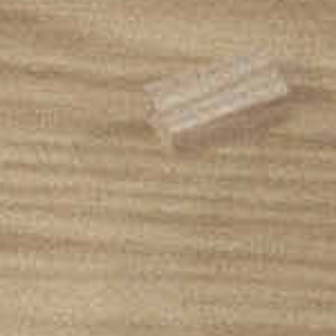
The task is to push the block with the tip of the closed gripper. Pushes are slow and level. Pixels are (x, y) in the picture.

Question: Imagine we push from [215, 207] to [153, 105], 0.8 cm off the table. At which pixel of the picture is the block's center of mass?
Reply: [217, 104]

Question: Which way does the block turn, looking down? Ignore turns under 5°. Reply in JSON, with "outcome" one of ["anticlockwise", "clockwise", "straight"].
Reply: {"outcome": "clockwise"}
